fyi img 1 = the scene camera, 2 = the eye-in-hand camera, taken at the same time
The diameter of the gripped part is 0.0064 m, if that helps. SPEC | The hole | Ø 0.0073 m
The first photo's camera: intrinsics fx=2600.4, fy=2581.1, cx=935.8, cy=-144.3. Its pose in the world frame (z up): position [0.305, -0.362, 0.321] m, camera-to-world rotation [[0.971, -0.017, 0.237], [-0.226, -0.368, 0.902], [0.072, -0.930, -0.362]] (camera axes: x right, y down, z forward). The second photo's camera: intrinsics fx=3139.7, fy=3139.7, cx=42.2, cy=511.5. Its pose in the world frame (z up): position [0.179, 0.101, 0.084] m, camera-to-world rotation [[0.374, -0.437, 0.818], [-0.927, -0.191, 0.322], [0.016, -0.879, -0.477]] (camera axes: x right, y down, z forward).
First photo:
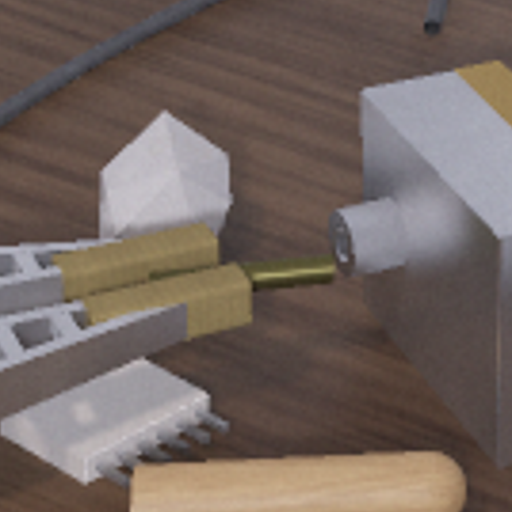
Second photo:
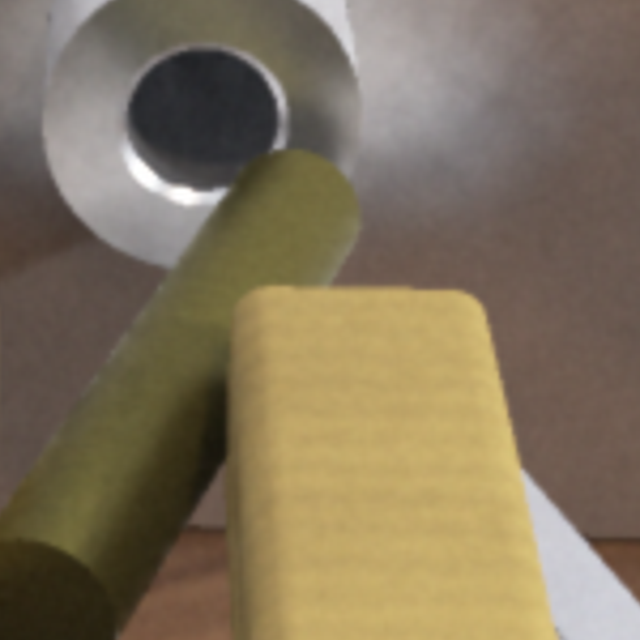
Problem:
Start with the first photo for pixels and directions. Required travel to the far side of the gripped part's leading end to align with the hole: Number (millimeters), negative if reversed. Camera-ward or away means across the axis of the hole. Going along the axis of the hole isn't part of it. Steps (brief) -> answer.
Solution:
The first photo: leading end at (333, 268), hole at (341, 243)
The second photo: leading end at (294, 212), hole at (202, 124)
Let g be the gap along the axis, d the offset away from the first photo's camera, and s the offset downward in the first photo
s ≈ 4.8 mm
In the first photo it looks 2.6 mm out along the axis: 0.95 g + 0.31 d = 2.6
In the second photo it looks 4.1 mm across the axis (right is positive): -0.89 d + 0.46 s = 4.1
Solving: g = 3.4 mm, d = -2.1 mm
So: 2.1
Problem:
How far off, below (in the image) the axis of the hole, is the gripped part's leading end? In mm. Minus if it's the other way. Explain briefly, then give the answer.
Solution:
Leading end at (333, 268), hole at (341, 243)
Gap along the axis ≈ 3.5 mm
Pushed straight in, it lands at (349, 264)
Its miss has a component of 22.0 px toward the bottom of the picture
Scale that way ≈ 4.6 px/mm
Offset = 22.0 / 4.6 = 4.8 mm
So: 4.8
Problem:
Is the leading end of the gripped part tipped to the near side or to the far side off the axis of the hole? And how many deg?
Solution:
near side, 15°
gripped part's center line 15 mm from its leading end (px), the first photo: (262, 275)
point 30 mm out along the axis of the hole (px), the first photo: (205, 275)
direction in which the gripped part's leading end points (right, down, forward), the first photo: [0.96, -0.06, 0.28]
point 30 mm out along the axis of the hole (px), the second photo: (215, 407)
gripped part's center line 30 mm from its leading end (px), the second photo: (99, 512)
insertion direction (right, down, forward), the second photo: [0.03, -0.48, 0.88]
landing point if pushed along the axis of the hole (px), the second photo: (291, 183)
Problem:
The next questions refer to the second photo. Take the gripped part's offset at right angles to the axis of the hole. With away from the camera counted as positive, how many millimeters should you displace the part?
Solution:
-3.4 mm
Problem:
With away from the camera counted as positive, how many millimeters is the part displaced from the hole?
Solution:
3.4 mm
